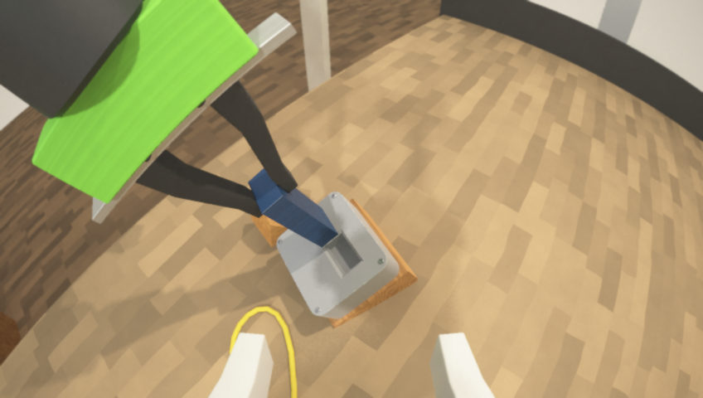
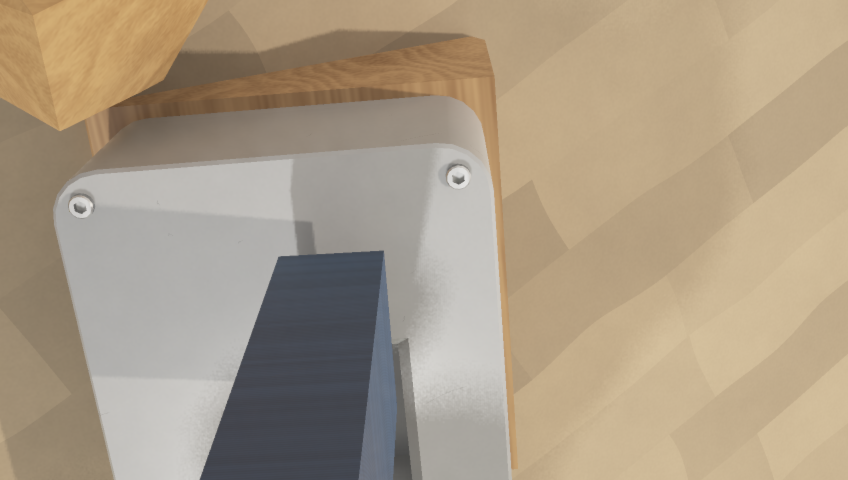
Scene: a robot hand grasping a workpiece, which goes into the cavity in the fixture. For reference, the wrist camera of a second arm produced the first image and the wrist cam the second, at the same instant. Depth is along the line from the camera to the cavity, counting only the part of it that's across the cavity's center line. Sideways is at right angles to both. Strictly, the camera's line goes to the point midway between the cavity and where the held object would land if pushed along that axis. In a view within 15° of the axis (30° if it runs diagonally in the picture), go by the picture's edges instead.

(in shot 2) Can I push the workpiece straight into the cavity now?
Not yet. Shift the workpiece 5 mm right and 22 mm away from the camera. Then push it straight in.
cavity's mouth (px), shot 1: (341, 253)
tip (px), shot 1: (321, 227)
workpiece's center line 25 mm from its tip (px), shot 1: (305, 216)
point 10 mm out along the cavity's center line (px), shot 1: (335, 249)
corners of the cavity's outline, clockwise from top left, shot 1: (323, 246), (340, 232), (359, 260), (341, 275)
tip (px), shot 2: (339, 333)
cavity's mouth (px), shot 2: (356, 425)
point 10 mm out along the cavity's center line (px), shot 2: (352, 458)
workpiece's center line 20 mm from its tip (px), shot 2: (328, 398)
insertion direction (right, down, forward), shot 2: [-0.01, -0.37, 0.93]
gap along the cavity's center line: 9 mm
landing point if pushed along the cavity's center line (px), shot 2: (344, 308)
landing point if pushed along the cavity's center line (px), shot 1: (327, 231)
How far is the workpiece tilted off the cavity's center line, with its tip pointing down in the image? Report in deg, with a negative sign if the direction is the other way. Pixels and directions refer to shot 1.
0
